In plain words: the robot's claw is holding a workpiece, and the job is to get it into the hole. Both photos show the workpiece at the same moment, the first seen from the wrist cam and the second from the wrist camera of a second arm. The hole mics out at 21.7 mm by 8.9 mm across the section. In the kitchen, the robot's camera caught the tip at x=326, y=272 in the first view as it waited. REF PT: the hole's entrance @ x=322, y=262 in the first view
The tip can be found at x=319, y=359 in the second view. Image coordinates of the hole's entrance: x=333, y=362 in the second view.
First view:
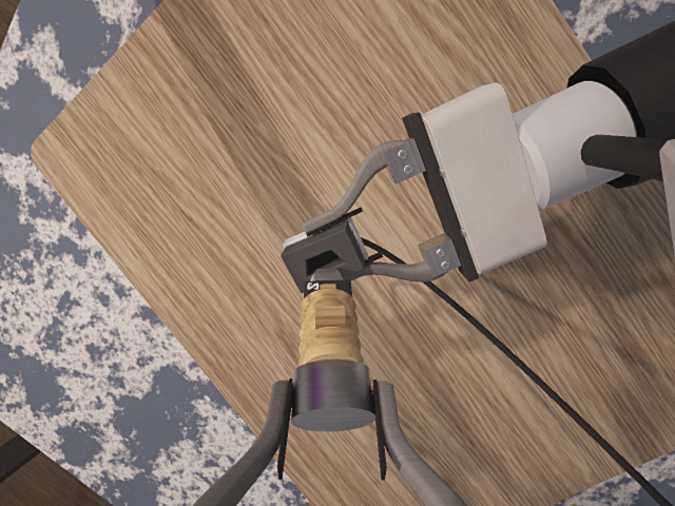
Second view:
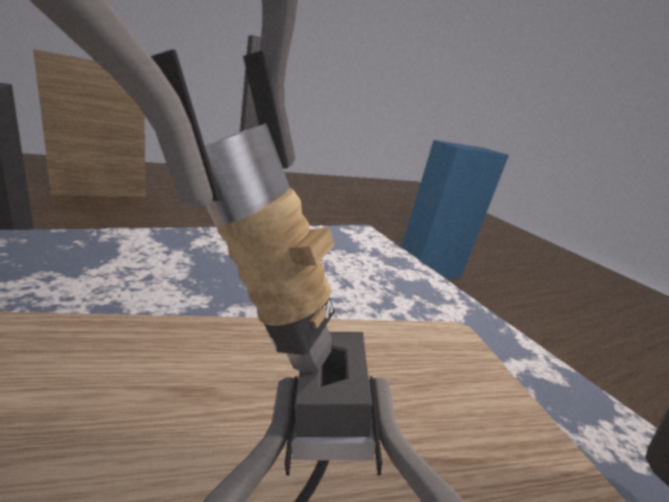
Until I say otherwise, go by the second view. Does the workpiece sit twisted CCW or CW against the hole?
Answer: It sits twisted 26° CW.
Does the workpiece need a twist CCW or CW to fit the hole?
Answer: It needs a 26° twist CCW.
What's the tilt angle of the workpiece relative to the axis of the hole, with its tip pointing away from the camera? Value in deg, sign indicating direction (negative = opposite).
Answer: -1
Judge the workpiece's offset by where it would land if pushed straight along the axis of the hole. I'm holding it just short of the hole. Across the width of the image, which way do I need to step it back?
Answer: To the right.
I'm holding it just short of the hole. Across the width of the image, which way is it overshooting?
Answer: To the left.
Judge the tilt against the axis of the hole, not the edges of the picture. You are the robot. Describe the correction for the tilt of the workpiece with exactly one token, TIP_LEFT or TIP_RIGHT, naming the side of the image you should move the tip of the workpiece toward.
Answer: TIP_LEFT
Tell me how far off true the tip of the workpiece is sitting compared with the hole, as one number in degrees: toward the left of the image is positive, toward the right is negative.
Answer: -17°
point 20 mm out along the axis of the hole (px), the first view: x=317, y=279
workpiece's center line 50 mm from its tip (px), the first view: x=330, y=351
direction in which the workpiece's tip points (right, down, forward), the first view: [-0.06, -0.61, 0.79]
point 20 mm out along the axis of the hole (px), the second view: x=333, y=315
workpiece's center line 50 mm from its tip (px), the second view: x=267, y=234
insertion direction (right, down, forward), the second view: [0.00, 0.91, 0.40]
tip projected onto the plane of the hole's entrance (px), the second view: x=319, y=363
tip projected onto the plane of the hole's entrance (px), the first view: x=326, y=271
